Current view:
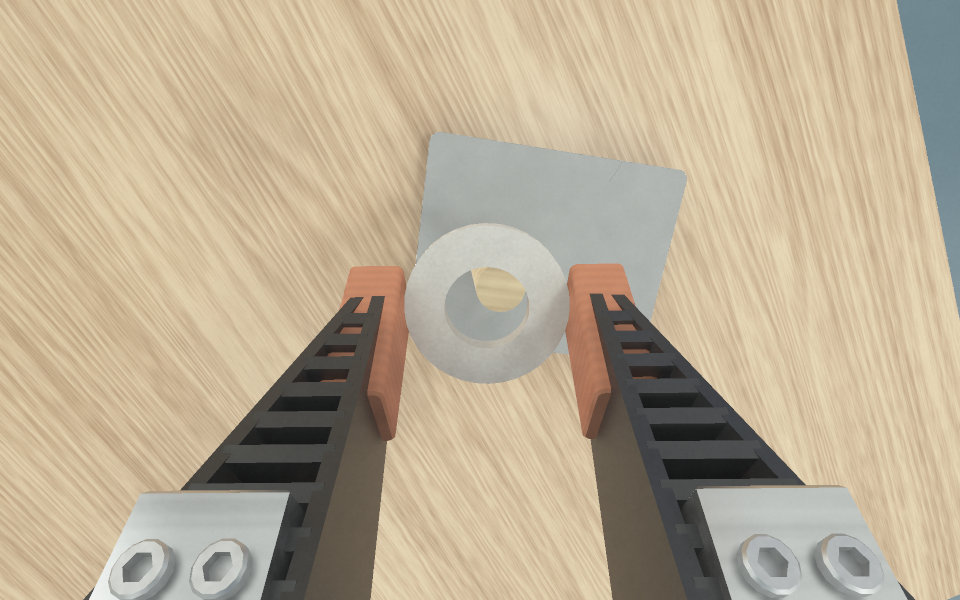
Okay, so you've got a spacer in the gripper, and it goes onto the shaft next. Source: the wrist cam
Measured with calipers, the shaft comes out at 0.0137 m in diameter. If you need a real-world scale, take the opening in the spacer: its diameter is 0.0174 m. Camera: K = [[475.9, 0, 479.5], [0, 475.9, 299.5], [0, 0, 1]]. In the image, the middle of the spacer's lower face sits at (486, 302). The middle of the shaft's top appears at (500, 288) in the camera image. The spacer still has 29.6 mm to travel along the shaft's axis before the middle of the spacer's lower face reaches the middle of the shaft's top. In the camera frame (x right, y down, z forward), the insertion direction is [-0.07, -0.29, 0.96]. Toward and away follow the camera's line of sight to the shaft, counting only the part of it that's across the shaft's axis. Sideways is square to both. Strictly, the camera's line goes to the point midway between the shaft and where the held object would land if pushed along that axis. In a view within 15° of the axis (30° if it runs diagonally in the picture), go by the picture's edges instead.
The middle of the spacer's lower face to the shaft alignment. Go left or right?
Right

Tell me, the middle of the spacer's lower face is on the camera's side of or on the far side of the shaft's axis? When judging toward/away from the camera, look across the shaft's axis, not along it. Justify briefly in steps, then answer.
Leading end at (486, 302), shaft at (500, 288)
Gap along the axis ≈ 29.6 mm
Pushed straight on, it lands at (477, 271)
Its miss has a component of 24.3 px towards the camera
Scale that way ≈ 3.53 px/mm
Offset = 24.3 / 3.53 = 6.9 mm
Final answer: Camera's side

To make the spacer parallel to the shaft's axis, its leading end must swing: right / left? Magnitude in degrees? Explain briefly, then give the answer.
Leading end at (486, 302)
10 mm back along its center line: (487, 318)
If it were straight, that would be at (491, 318)
The difference has a component of 3.6 px left
At about 5.2 px/mm, that's 3.6 / 5.2 = 0.7 mm
Its back end leans asin(0.7 / 10) = 4° that way, so its leading end points right
Final answer: Left, 4 degrees

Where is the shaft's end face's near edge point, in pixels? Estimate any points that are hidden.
(492, 265)

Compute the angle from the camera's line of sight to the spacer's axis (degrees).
17 degrees

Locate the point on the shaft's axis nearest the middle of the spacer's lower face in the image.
(516, 324)
